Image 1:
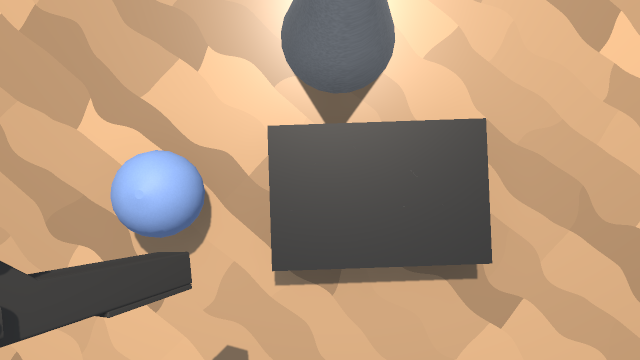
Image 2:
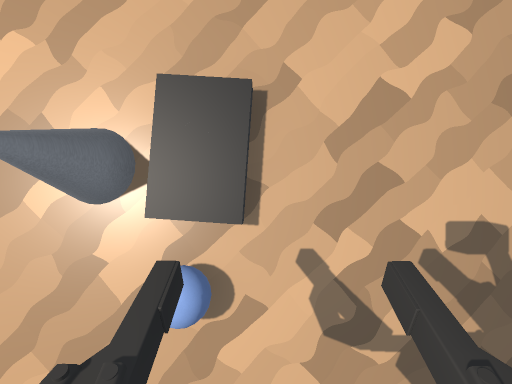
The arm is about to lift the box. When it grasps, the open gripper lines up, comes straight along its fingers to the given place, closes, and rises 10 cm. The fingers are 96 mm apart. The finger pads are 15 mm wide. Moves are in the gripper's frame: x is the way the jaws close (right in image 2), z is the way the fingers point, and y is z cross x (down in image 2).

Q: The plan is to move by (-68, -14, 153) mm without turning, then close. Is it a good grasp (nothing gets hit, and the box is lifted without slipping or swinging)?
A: Yes

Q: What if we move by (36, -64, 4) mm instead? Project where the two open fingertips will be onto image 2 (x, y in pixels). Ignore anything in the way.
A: (254, 138) and (510, 137)

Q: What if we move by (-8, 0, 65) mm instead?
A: (194, 204) and (333, 204)

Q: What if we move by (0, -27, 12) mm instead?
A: (180, 212) and (385, 212)

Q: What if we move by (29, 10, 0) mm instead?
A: (243, 288) and (439, 289)

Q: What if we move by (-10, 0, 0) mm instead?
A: (160, 272) and (361, 272)

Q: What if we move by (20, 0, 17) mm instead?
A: (227, 250) and (409, 250)

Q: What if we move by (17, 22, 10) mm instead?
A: (222, 289) and (399, 290)

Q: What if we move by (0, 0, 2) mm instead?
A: (183, 269) and (382, 269)
